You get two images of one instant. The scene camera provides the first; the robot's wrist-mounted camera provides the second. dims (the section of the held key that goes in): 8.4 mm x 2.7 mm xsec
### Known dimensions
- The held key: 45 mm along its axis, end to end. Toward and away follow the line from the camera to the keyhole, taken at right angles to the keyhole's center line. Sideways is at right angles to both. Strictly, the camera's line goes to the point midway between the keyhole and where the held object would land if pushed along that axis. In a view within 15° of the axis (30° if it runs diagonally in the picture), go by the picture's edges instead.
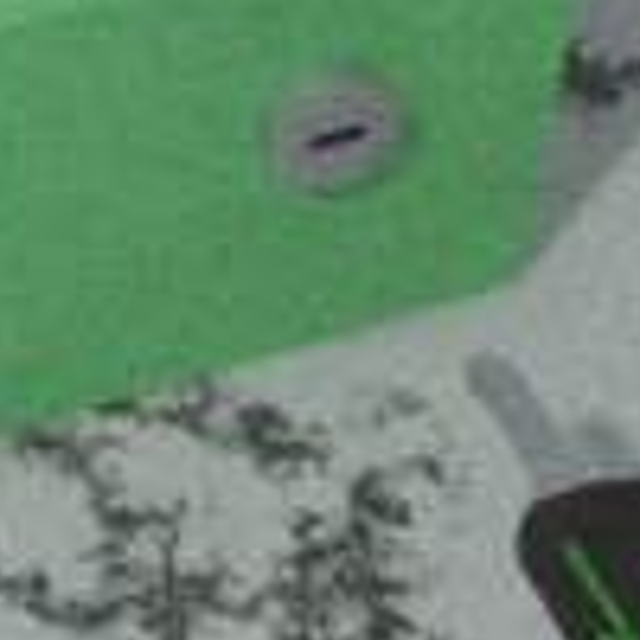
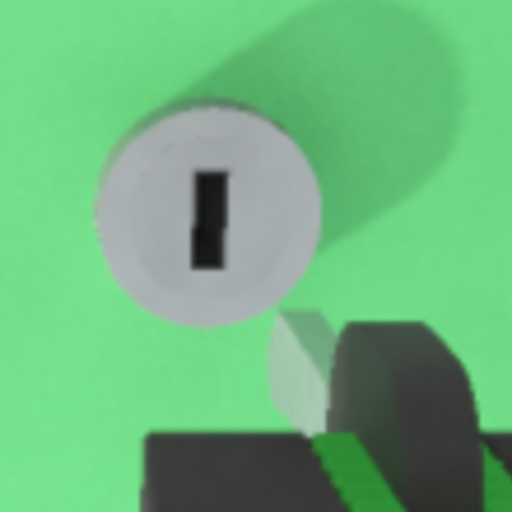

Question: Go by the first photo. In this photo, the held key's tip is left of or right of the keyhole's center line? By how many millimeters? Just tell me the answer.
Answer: 0 mm
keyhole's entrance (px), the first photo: [337, 137]
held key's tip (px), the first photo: [474, 362]
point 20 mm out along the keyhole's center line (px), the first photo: [401, 239]
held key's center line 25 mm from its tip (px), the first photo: [565, 499]
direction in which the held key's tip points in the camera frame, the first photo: [-0.43, -0.66, 0.61]
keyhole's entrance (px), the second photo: [209, 219]
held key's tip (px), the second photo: [288, 359]
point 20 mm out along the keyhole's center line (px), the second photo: [238, 275]
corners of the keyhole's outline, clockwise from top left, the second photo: [194, 169], [229, 169], [225, 269], [190, 269]
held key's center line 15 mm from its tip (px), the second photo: [326, 422]
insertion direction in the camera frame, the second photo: [0.01, -0.33, 0.95]
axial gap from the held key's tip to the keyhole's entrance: 43 mm
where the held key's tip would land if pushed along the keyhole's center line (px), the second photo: [216, 222]
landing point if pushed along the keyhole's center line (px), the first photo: [335, 141]
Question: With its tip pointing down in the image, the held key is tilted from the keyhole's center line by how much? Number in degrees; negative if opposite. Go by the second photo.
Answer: +1
